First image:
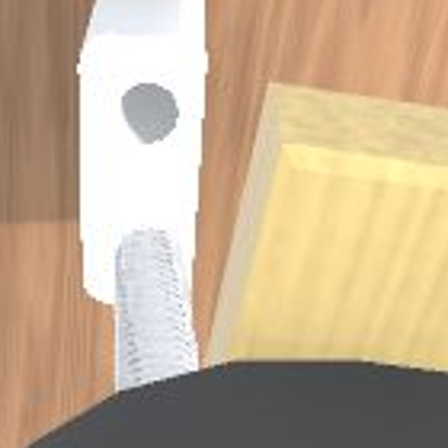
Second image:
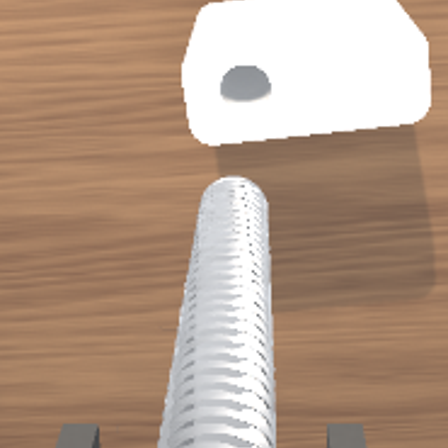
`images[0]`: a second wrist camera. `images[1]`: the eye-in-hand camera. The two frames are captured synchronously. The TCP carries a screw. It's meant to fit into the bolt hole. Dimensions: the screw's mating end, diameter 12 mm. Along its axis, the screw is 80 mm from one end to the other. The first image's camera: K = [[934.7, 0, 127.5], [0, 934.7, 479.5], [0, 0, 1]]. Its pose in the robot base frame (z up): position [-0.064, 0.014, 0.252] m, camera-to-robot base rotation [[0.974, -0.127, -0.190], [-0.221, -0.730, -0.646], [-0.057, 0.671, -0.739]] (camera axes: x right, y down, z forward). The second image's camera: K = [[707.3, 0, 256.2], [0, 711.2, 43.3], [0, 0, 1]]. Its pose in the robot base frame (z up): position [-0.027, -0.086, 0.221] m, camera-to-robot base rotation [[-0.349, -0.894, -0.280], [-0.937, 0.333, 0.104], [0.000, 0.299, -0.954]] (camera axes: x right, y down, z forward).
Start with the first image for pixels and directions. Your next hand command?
Tilt the screw's rear end 4.3° to the left, pivoting on its tip. Move the screw 2.8 mm to the left and 1.0 mm further from the camera. Then slide it straight in.
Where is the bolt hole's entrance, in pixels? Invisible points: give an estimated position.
[147, 113]
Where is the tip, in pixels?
[149, 255]
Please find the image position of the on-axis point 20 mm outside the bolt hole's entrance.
[143, 151]
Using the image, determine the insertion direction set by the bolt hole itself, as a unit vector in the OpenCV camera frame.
[0.06, -0.67, 0.74]
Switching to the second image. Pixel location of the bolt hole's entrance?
[245, 88]
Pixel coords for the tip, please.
[233, 206]
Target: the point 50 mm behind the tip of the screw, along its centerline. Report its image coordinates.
[219, 423]
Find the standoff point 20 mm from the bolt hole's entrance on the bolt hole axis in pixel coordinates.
[244, 119]
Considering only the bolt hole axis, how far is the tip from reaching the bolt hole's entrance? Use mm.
63.6 mm
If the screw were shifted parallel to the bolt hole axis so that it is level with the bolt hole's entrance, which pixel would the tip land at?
[241, 78]
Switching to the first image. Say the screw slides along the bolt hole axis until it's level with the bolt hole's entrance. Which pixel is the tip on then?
[161, 110]
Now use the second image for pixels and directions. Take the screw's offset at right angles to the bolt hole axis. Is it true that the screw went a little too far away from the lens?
No
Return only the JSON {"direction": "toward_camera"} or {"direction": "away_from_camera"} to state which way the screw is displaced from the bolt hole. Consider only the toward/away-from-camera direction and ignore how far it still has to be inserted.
{"direction": "toward_camera"}
